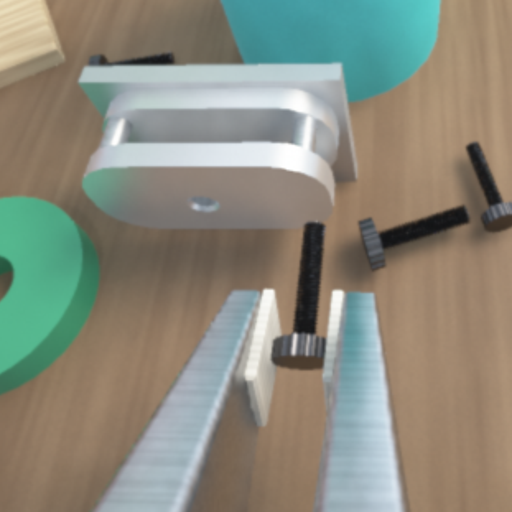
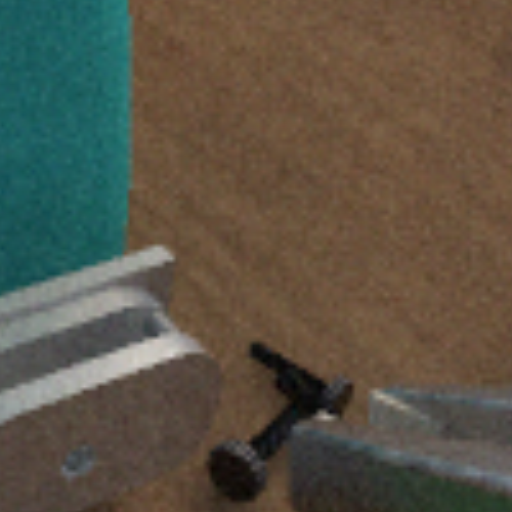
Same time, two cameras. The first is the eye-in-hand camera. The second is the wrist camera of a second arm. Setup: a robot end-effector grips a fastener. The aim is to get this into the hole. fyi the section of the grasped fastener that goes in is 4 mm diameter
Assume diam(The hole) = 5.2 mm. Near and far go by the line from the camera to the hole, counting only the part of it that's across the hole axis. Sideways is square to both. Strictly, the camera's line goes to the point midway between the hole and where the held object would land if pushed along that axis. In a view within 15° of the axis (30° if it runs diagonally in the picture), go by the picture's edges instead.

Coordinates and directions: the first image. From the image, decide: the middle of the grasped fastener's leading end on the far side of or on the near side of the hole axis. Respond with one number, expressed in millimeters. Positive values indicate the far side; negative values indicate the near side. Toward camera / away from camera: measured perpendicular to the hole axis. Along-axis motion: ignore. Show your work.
The first image: tip at (314, 225), hole at (203, 204)
The second image: tip at (282, 377), hole at (80, 461)
Let g be the gap along the axis, d the offset away from the first image's camera, and s the offset to the right in the first image
s ≈ 21.6 mm
In the first image it looks 0.6 mm out along the axis: 0.9 g + 0.43 d - 0.04 s = 0.6
In the second image it looks 32.4 mm across the axis (right is positive): -0.71 d + 0.7 s = 32.4
Solving: g = 13.3 mm, d = -24.3 mm
So: -24.3

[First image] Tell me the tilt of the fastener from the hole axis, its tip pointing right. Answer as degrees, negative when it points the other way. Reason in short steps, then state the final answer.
Tip at (314, 225)
20 mm back along its center line: (303, 344)
If it were straight, that would be at (303, 344)
The difference has a component of 0.0 px right
At about 6.39 px/mm, that's 0.0 / 6.39 = 0.0 mm
Its back end leans asin(0.0 / 20) = 0° that way
So: 0

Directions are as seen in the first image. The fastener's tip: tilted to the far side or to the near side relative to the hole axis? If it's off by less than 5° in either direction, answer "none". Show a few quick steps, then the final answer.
If it were straight, the fastener would be seen about 65° from end-on
It's seen about 65° from end-on
Its back end leans 65 - 65 = 0°
So: none
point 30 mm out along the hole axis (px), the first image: (170, 352)
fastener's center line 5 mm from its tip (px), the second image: (302, 396)
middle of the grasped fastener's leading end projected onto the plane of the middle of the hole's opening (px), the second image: (232, 329)
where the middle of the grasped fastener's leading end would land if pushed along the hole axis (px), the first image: (321, 161)

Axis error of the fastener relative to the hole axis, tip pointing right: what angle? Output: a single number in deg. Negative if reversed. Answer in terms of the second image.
0
